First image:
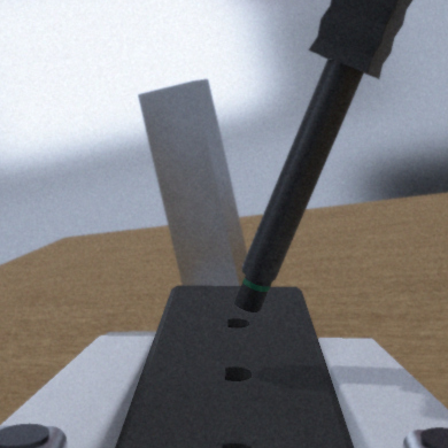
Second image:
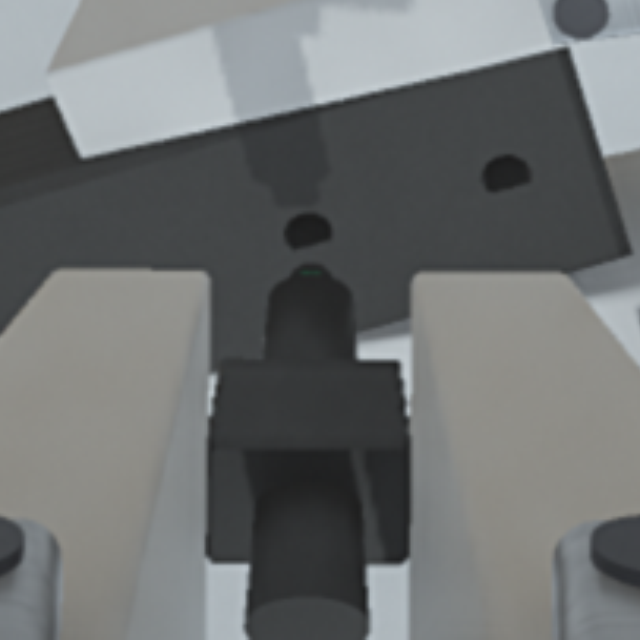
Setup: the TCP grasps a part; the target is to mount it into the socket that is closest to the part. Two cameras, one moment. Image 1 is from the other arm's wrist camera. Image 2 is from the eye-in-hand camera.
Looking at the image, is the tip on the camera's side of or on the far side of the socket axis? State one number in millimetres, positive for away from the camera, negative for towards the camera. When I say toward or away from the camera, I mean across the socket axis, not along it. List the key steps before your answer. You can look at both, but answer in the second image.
The second image: tip at (311, 285), socket at (308, 233)
The first image: tip at (245, 304), socket at (235, 373)
Let g be the gap along the axis, d the offset away from the second image's camera, and s the offset to the right in the second image
s ≈ 0.1 mm
In the second image it looks 4.3 mm out along the axis: 0.56 g + 0.83 d = 4.3
In the first image it looks 8.4 mm out along the axis: 0.91 g + 0.12 d - 0.4 s = 8.4
Solving: g = 9.4 mm, d = -1.2 mm
Answer: -1.2
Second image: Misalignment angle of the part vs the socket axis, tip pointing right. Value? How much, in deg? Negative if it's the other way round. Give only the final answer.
0
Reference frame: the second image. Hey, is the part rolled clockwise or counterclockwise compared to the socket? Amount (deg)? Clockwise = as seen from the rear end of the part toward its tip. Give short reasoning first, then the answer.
Across its tip, its midline runs from (287, 285) to (334, 285)
Matched to the socket, that would run from (288, 293) to (333, 278)
So it's rolled about 19° clockwise
Answer: Clockwise, 19°
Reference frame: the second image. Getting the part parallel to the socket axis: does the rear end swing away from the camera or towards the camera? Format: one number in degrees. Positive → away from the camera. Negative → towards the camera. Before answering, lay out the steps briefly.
If it were straight, the part would be seen about 36° from end-on
It's seen about 15° from end-on
Its rear end leans 36 - 15 = 21° towards the camera, so its tip points away from the camera
Answer: 21
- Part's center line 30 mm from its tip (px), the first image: (338, 82)
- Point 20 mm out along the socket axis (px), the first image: (237, 222)
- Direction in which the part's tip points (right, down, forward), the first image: [-0.36, 0.91, 0.21]
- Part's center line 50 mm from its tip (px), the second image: (308, 521)
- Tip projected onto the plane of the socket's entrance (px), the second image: (309, 221)
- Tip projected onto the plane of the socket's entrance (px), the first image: (244, 375)
